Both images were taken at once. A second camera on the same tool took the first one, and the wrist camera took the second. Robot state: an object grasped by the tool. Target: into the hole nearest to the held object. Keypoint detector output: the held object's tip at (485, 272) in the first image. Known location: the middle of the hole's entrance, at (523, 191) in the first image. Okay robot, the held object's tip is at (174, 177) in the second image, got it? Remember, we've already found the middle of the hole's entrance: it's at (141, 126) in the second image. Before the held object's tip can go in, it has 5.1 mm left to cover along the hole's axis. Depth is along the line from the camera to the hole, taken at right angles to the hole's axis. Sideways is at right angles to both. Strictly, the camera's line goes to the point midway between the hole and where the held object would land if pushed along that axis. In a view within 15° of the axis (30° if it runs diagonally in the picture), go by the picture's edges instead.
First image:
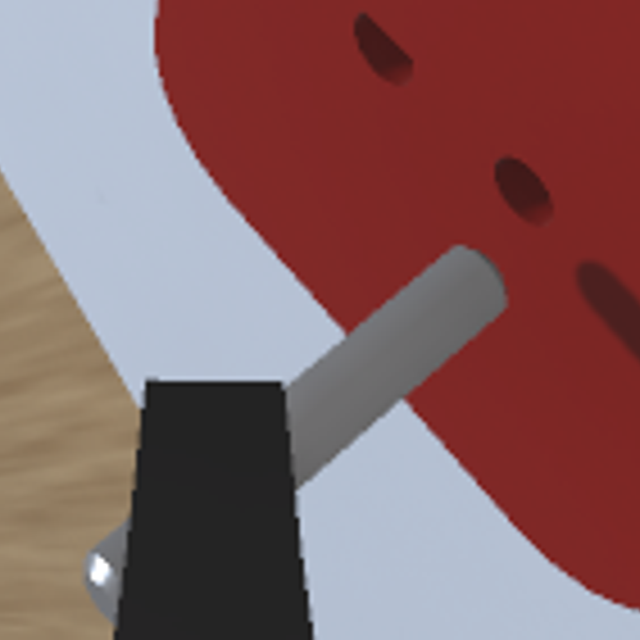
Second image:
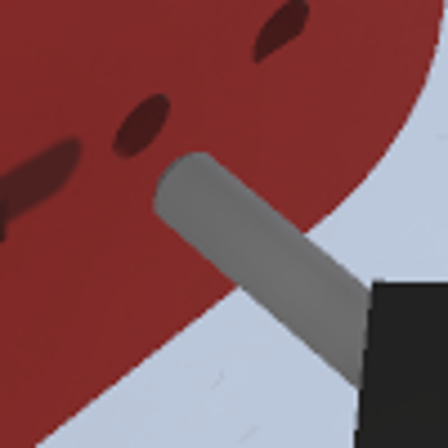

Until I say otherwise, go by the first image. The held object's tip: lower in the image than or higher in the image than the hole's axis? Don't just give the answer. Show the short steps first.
Tip at (485, 272), hole at (523, 191)
Gap along the axis ≈ 5.1 mm
Pushed straight in, it lands at (541, 226)
Its miss has a component of 38.0 px toward the bottom of the picture
Scale that way ≈ 17.25 px/mm
Offset = 38.0 / 17.25 = 2.2 mm
So: Lower
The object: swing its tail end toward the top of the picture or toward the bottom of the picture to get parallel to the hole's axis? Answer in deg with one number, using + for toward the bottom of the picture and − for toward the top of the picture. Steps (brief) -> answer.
Tip at (485, 272)
20 mm back along its center line: (237, 483)
If it were straight, that would be at (238, 475)
The difference has a component of 6.0 px toward the bottom of the picture
At about 19.52 px/mm, that's 6.0 / 19.52 = 0.3 mm
Its tail end leans asin(0.3 / 20) = 1° that way, so its tip points toward the top of the picture
So: -1
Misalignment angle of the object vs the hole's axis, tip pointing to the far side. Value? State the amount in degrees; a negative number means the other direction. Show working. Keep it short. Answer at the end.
If it were straight, the object would be seen about 60° from end-on
It's seen about 63° from end-on
Its tail end leans 63 - 60 = 3° to the far side, so its tip points to the near side
So: -3
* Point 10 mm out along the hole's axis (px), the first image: (410, 282)
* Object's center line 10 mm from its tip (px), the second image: (289, 275)
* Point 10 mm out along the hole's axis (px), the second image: (250, 223)
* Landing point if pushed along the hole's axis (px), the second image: (119, 128)
